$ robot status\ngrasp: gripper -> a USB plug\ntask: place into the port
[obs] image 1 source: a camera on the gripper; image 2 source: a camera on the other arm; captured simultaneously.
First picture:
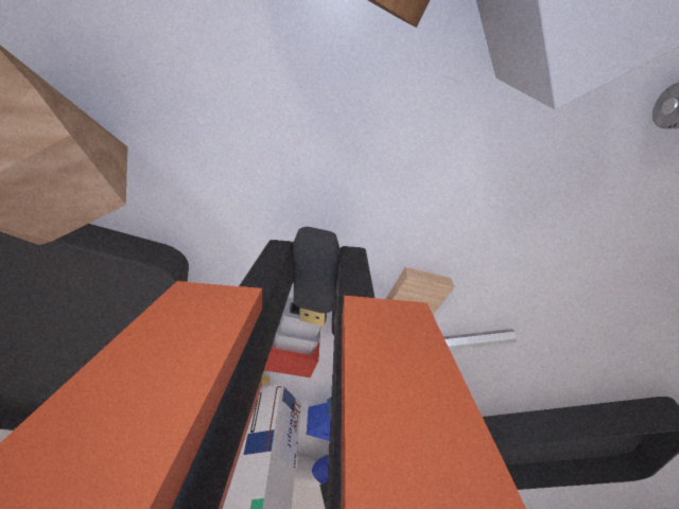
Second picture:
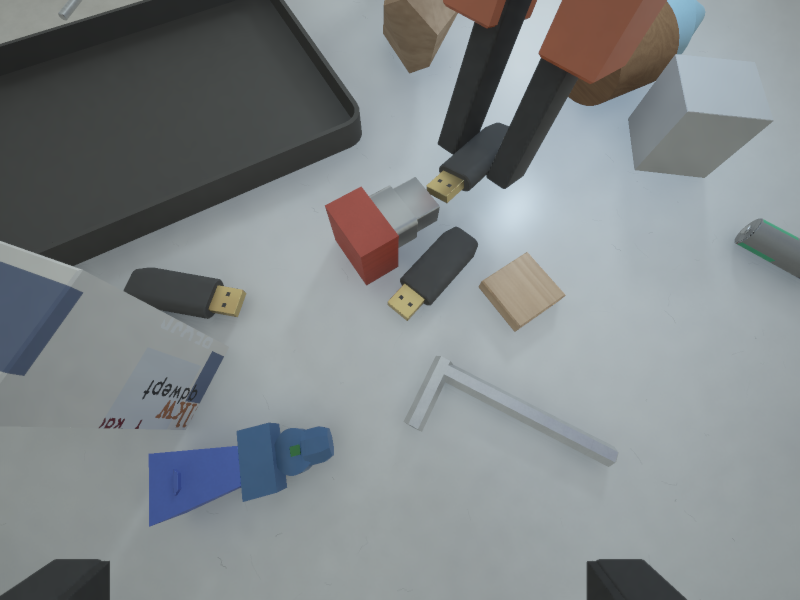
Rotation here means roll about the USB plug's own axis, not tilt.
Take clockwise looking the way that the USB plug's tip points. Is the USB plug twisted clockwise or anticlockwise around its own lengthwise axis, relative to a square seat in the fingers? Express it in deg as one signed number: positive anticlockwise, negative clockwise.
-12
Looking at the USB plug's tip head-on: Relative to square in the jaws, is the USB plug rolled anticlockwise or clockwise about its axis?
anticlockwise
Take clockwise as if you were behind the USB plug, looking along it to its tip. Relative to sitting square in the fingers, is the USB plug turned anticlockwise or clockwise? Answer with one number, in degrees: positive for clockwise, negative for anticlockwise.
+12
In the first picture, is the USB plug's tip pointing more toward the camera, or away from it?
away
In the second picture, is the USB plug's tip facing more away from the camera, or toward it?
toward
